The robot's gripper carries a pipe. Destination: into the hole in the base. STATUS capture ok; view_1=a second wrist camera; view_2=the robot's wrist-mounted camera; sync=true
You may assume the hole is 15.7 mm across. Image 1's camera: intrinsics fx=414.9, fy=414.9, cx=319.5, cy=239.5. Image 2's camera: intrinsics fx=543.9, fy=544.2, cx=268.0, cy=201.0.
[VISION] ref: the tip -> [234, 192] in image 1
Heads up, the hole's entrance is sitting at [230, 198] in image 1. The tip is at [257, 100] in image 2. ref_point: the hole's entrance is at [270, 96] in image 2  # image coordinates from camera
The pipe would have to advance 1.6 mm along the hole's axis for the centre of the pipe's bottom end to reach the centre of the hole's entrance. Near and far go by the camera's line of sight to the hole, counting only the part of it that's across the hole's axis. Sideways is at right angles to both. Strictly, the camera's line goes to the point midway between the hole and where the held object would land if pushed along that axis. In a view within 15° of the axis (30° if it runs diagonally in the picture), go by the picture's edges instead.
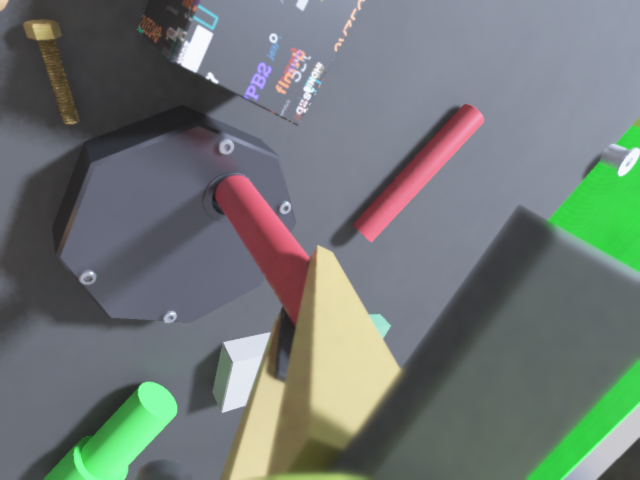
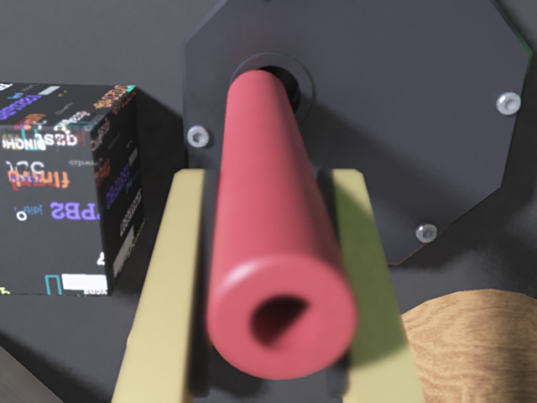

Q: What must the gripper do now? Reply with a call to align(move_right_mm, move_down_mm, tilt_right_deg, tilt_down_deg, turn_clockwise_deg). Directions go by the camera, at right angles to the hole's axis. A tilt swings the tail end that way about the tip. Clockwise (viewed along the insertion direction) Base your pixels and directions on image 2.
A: align(3.5, -0.7, -3, 0, 0)
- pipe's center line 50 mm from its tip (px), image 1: [288, 270]
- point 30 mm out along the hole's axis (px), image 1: [261, 237]
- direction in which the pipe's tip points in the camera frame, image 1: [-0.48, -0.57, 0.66]
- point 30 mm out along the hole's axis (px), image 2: [271, 129]
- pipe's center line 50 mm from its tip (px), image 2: [265, 169]
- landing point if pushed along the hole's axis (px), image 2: [257, 98]
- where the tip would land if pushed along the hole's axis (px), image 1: [232, 190]
